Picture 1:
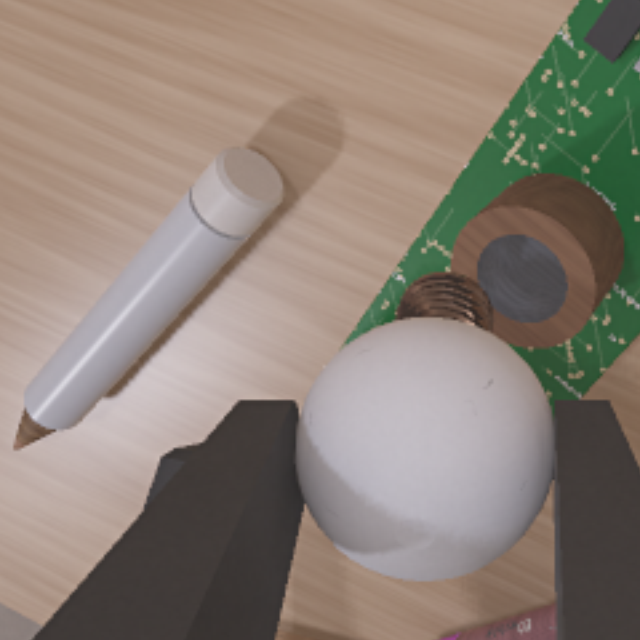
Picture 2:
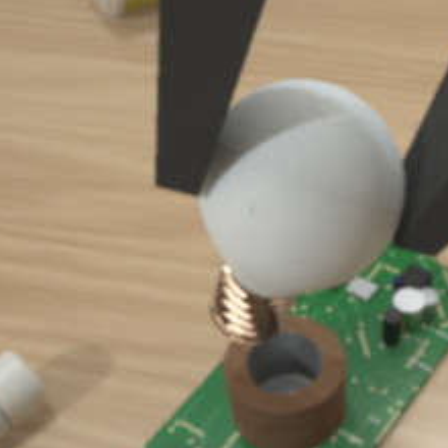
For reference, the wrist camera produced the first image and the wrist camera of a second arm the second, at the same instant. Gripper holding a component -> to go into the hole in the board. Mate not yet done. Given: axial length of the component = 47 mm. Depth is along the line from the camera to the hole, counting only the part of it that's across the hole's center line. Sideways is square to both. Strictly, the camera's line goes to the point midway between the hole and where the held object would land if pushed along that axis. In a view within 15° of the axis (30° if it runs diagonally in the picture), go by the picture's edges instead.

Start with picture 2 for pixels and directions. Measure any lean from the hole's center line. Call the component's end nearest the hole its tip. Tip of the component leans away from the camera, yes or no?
Yes

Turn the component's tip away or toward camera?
toward

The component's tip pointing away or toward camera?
away

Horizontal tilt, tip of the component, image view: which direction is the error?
Left

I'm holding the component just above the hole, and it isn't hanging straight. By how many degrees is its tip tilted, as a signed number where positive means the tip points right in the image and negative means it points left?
-20°

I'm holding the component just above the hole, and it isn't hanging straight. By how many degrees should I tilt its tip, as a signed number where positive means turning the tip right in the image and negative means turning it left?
20°

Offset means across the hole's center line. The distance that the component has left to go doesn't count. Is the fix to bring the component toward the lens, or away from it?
Toward the lens, 1.1 mm.

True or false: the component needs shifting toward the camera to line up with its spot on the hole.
True

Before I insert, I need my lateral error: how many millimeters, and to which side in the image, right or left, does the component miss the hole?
6.0 mm, left

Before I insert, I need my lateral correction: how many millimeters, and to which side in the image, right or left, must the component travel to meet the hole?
6.0 mm, right

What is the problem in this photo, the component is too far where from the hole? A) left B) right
A
